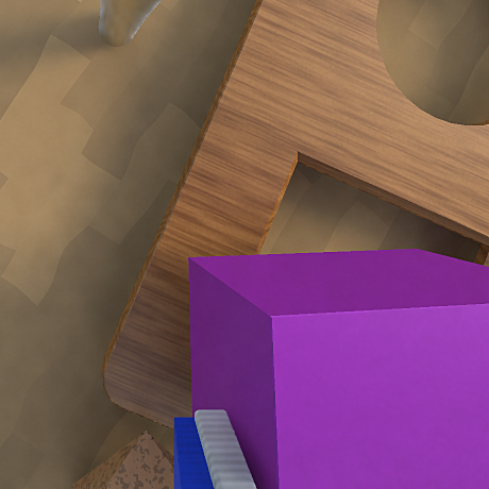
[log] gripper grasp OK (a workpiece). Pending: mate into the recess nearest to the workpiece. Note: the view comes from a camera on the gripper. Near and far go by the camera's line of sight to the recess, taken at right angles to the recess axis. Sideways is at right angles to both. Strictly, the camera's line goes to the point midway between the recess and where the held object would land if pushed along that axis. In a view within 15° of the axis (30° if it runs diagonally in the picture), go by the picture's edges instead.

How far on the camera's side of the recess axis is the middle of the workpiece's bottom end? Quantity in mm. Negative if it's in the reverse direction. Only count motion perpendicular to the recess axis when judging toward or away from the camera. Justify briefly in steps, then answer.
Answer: Leading end at x=312, y=381, recess at x=359, y=308
Gap along the axis ≈ 19.5 mm
Pushed straight in, it lands at x=274, y=338
Its miss has a component of 48.5 px nearer to the camera
Scale that way ≈ 3.91 px/mm
Offset = 48.5 / 3.91 = 12.4 mm
Final answer: 12.4
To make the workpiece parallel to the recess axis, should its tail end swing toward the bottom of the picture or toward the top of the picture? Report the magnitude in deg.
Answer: down, 6°
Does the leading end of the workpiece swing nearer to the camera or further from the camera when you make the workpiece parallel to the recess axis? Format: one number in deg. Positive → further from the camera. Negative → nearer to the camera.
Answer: 1
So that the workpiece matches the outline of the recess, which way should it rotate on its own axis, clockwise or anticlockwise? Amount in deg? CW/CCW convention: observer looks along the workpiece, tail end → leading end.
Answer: clockwise, 24°
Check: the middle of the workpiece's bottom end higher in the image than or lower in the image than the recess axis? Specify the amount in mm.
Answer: lower, 19.8 mm
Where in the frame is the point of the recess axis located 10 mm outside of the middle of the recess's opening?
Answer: x=385, y=325
